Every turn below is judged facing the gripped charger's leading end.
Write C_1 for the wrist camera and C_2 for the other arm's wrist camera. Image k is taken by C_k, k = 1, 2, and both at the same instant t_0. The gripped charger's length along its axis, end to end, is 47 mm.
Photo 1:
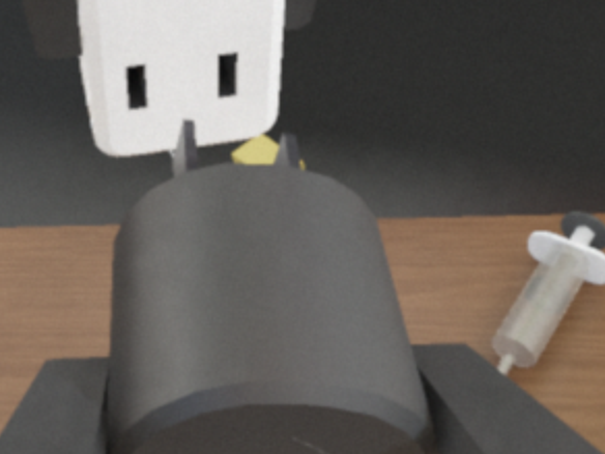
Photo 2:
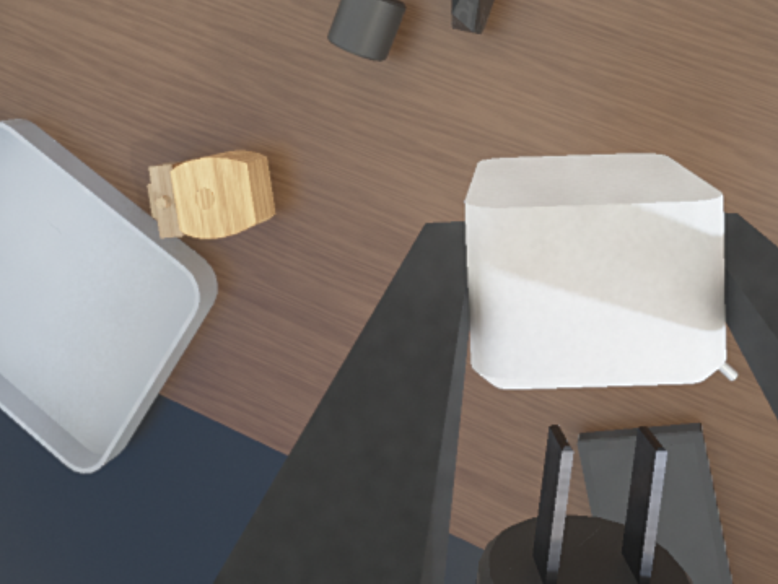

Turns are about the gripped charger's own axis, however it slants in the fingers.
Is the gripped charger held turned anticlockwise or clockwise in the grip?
anticlockwise
